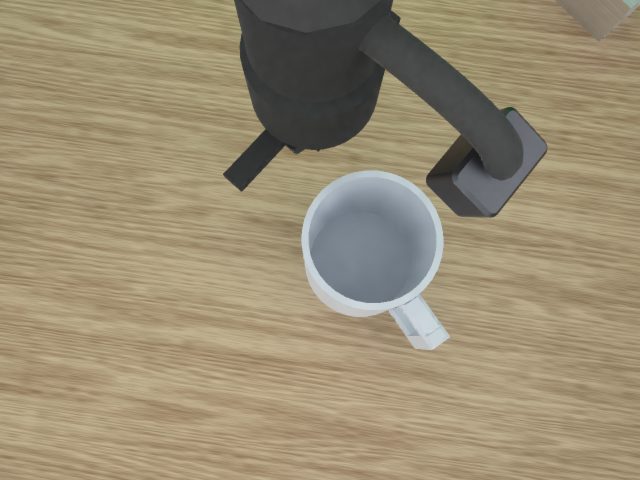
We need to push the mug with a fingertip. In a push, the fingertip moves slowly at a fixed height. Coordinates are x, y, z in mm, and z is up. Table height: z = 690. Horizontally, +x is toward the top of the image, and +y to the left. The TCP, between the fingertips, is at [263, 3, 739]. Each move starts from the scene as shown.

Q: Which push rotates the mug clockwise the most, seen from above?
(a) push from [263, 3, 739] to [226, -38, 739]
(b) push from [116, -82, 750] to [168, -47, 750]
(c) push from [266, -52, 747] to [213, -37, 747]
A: (a)

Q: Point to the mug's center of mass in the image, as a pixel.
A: [370, 261]
